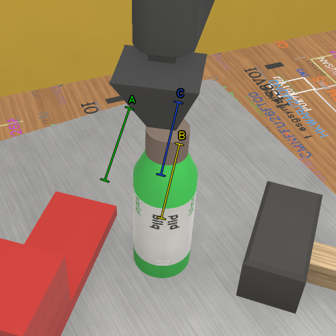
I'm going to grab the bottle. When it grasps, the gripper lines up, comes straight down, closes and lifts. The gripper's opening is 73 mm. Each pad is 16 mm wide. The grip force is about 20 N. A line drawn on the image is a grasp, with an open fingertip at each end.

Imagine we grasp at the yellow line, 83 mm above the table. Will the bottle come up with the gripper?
Yes.
